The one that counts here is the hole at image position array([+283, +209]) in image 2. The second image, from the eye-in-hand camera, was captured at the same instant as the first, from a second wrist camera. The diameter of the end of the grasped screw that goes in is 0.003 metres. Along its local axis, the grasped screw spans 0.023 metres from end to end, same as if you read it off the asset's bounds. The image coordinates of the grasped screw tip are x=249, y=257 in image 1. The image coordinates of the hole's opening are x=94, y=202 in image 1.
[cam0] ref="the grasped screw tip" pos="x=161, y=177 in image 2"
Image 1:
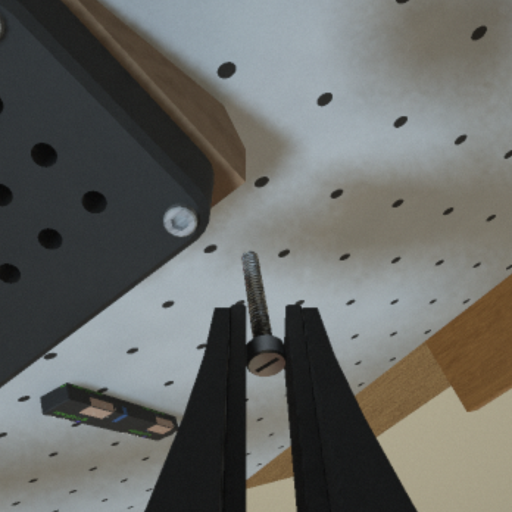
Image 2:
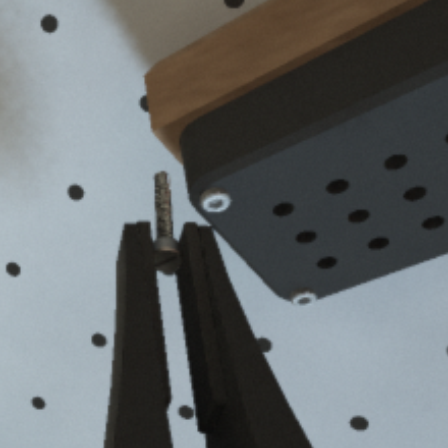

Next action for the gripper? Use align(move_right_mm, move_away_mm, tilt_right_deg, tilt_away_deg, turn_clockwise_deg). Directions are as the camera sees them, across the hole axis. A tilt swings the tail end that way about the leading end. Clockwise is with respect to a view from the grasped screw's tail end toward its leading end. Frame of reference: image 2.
align(20.9, 18.1, 2, 10, 0)
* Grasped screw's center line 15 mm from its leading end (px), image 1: x=260, y=321
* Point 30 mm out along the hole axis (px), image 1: x=33, y=313
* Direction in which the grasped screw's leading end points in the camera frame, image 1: [-0.10, -0.57, 0.82]
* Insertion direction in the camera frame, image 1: [0.00, -0.44, 0.90]
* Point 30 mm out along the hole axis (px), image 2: x=319, y=340
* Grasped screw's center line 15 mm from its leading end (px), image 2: x=164, y=229
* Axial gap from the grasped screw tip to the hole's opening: 1.4 mm
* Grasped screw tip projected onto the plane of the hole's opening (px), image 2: x=161, y=171
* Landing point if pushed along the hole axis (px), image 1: x=249, y=252
